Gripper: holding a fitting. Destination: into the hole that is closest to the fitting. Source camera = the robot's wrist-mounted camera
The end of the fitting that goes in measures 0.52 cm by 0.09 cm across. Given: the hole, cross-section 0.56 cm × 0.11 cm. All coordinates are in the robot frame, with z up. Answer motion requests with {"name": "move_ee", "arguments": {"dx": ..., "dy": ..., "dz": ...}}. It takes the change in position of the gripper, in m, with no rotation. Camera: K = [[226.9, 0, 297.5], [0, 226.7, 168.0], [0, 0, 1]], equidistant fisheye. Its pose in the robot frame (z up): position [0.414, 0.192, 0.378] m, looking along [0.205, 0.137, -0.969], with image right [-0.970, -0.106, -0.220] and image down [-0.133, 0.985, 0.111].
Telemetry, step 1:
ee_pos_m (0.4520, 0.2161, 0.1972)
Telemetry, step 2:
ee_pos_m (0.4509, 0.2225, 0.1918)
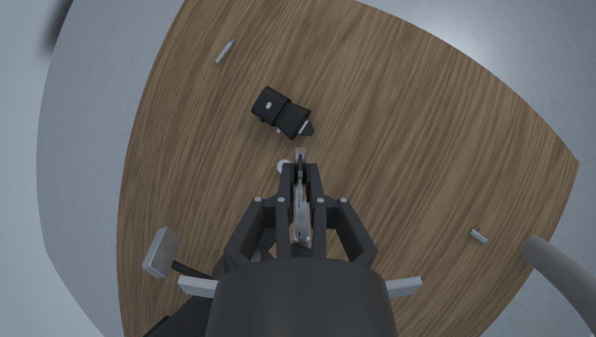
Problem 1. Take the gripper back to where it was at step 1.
{"name": "move_ee", "arguments": {"dx": 0.0011, "dy": -0.0064, "dz": 0.0054}}
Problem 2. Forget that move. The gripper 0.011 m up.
{"name": "move_ee", "arguments": {"dx": 0.0000, "dy": 0.0000, "dz": 0.0110}}
